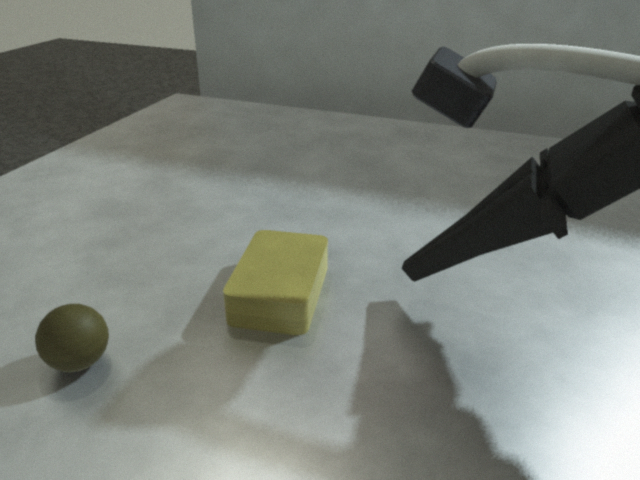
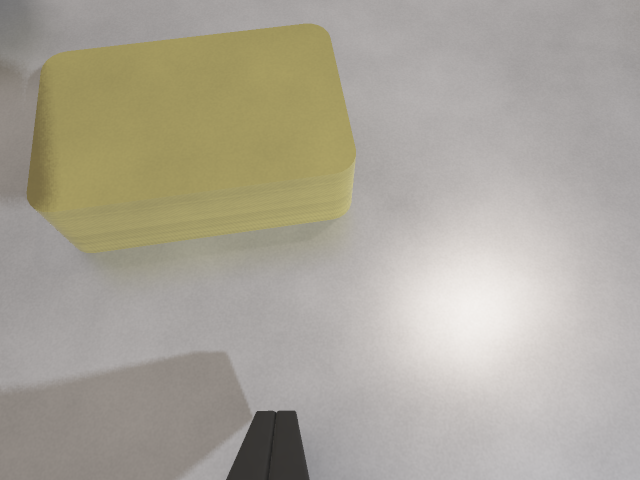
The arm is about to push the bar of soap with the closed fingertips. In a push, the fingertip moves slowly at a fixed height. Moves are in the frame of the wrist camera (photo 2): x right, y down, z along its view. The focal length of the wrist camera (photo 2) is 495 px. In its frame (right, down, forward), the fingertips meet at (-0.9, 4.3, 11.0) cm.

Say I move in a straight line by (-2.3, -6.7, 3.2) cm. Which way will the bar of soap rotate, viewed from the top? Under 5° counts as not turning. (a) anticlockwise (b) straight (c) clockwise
b
